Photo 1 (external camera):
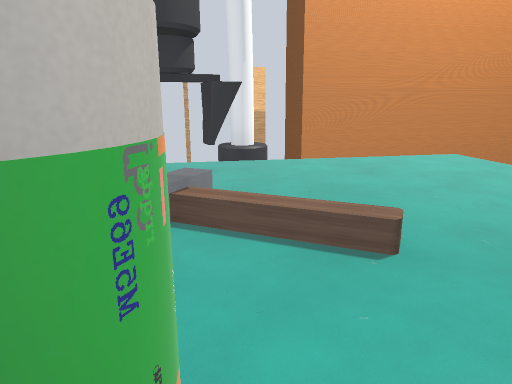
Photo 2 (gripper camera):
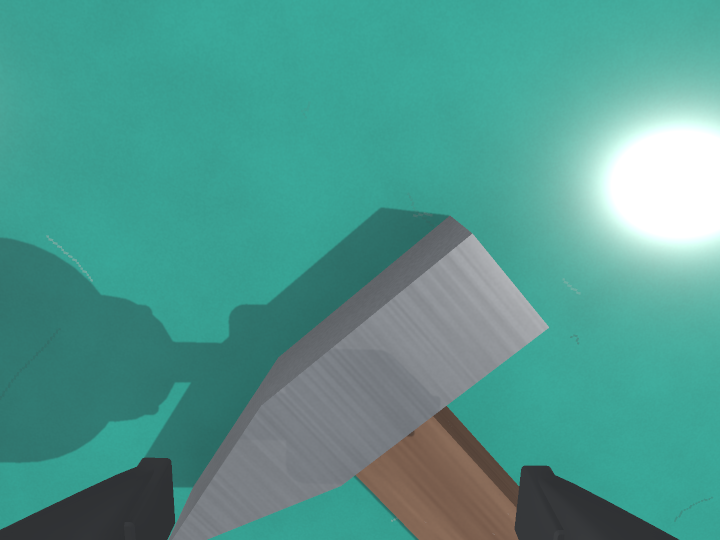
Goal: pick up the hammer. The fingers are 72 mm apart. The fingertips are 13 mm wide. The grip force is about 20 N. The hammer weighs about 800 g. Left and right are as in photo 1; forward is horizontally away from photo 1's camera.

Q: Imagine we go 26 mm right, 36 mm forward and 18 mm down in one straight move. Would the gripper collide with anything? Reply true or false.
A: false
